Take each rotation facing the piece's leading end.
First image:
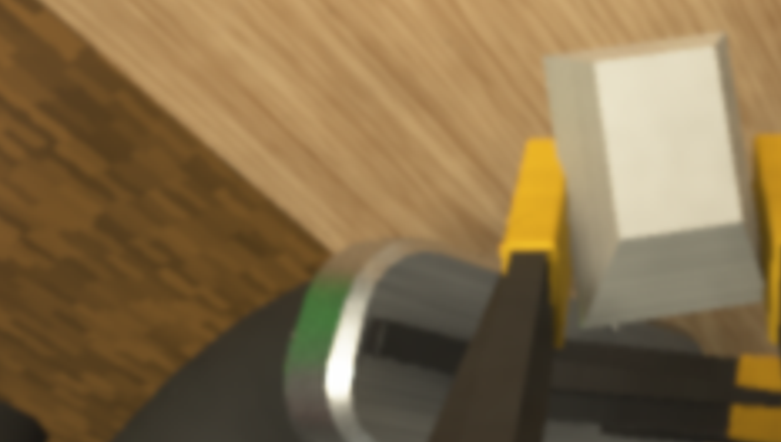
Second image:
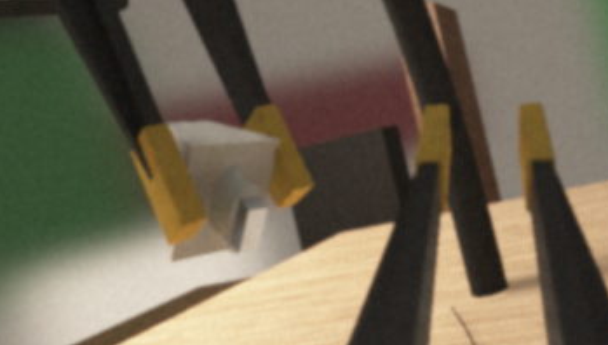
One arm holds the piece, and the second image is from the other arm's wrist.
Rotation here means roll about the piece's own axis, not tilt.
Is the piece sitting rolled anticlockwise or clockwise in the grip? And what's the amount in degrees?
7° clockwise
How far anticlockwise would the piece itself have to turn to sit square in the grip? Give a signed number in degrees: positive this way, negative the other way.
7
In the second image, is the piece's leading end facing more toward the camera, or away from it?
toward
